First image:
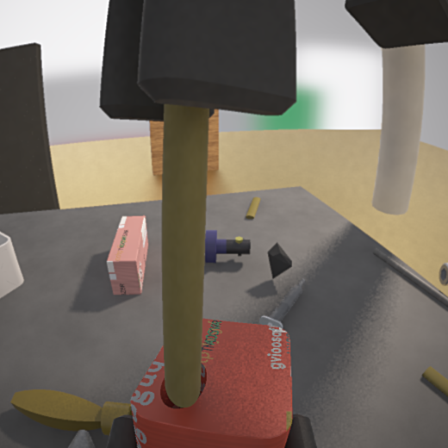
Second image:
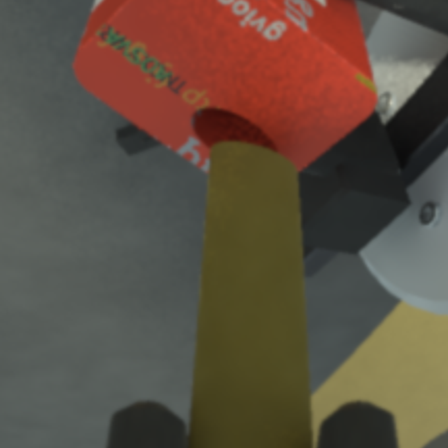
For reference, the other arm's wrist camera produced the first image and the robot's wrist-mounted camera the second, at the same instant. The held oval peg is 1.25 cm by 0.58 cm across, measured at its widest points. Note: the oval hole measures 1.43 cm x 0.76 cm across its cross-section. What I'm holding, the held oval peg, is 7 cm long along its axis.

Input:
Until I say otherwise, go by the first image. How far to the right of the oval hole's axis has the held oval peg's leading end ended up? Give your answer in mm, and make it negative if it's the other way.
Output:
-0.3

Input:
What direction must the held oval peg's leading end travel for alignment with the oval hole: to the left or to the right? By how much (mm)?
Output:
right, 0.3 mm

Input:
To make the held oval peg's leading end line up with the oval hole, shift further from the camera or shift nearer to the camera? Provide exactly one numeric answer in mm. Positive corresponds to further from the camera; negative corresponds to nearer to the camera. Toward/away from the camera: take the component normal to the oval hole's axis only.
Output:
3.0

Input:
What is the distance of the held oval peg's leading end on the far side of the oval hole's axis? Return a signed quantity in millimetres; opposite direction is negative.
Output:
-3.0

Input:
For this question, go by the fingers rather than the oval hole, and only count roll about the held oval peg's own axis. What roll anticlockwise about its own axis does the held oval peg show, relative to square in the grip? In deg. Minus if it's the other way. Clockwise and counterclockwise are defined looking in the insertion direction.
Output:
-24

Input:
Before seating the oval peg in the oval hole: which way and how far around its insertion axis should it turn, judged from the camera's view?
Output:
clockwise 18°

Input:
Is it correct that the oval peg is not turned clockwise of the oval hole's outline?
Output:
Yes

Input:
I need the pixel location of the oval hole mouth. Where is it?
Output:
(184,382)

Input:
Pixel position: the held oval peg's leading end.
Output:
(182,381)

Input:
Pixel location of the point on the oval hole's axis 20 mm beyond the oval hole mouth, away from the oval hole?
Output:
(184,283)

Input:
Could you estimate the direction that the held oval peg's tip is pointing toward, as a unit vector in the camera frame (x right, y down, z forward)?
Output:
[-0.03, 0.99, 0.12]

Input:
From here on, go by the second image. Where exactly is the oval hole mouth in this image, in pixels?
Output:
(235,139)

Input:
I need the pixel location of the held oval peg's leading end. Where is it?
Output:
(254,162)

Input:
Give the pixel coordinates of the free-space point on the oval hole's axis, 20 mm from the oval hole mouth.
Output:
(231,249)

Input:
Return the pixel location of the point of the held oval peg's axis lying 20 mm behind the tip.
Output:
(253,276)

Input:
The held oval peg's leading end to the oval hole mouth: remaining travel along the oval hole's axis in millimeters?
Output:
2.8 mm

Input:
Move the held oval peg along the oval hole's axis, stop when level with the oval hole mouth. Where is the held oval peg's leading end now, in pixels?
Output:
(254,148)

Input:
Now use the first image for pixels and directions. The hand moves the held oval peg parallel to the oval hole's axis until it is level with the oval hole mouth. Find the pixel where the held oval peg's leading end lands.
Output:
(182,393)
